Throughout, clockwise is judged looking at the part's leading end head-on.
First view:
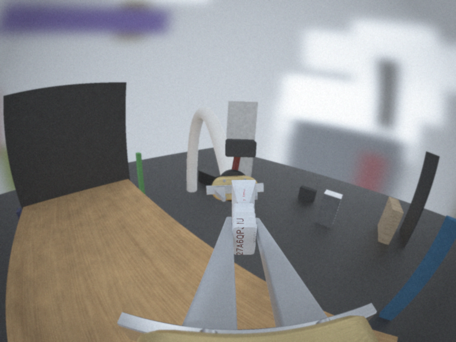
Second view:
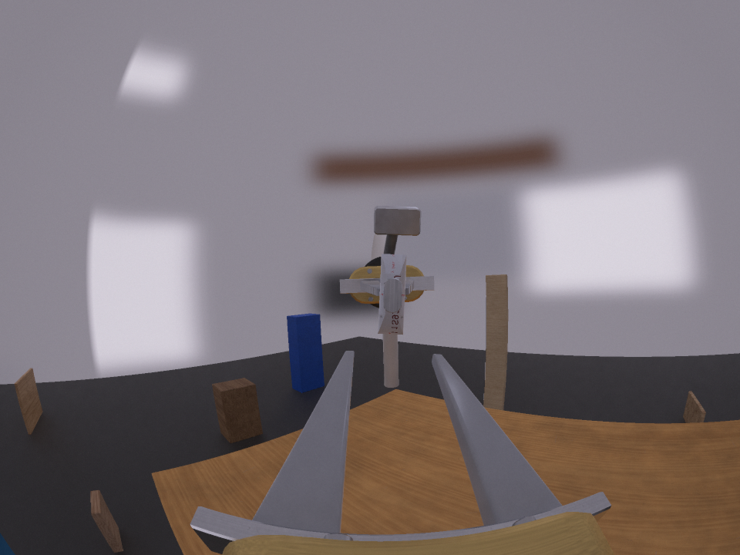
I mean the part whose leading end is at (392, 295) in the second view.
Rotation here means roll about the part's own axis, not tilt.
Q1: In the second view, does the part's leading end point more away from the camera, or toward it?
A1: toward
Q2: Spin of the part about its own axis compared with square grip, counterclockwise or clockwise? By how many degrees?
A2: clockwise, 5 deg
